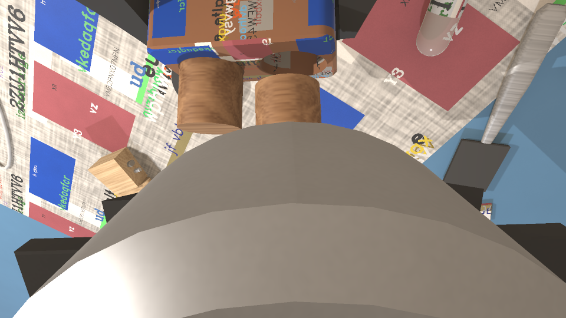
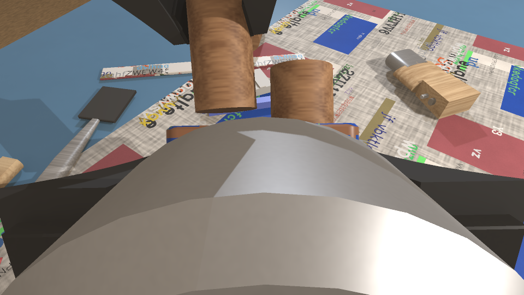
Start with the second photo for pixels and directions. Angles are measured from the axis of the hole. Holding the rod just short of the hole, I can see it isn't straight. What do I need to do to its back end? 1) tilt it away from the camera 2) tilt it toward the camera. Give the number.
1
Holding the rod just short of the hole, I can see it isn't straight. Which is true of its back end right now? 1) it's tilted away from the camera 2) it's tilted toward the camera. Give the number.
2
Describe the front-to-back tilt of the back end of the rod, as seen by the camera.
Leaning toward the camera
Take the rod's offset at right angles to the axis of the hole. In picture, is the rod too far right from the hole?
Yes
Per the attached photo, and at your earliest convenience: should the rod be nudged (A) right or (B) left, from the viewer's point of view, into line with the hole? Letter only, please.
B
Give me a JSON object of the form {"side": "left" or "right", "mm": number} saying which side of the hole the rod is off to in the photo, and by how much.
{"side": "right", "mm": 2.8}
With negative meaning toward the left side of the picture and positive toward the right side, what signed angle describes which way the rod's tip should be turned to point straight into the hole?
-4°
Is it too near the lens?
No
